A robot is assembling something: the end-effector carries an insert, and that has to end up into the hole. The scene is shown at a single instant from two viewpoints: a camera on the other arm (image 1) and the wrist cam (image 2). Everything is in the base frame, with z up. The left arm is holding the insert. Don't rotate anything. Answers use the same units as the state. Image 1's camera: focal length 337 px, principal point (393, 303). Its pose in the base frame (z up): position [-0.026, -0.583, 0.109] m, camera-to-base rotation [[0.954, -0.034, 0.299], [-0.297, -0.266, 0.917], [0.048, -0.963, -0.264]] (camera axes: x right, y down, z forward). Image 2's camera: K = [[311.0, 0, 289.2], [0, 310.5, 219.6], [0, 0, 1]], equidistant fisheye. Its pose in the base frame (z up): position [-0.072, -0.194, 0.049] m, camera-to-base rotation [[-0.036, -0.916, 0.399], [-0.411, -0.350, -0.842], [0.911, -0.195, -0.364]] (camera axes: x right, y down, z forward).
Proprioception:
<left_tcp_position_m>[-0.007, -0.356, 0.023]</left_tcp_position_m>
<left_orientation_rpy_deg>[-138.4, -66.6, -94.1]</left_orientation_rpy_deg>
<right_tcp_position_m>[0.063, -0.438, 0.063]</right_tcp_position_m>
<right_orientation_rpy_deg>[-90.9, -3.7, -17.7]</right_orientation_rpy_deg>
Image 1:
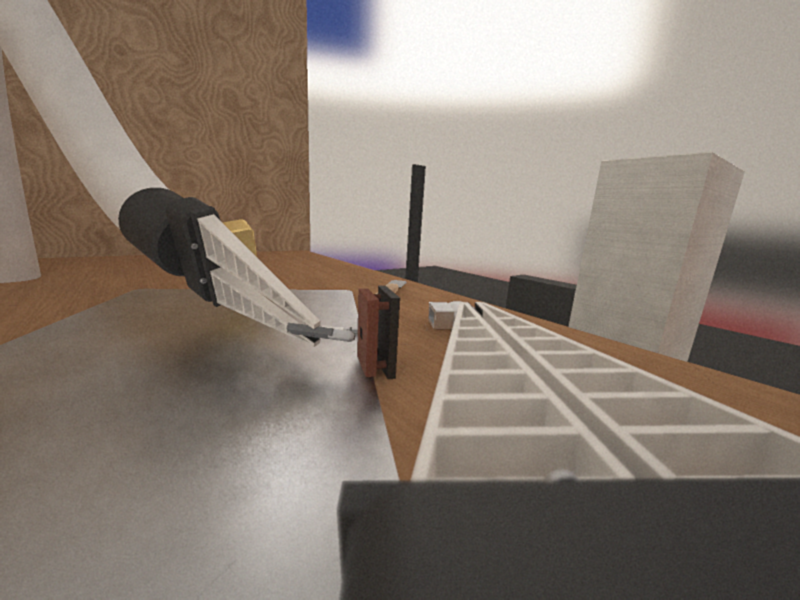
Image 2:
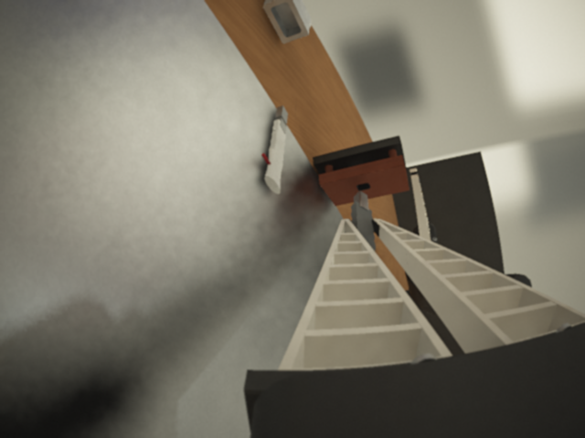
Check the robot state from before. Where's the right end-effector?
[0.063, -0.438, 0.063]
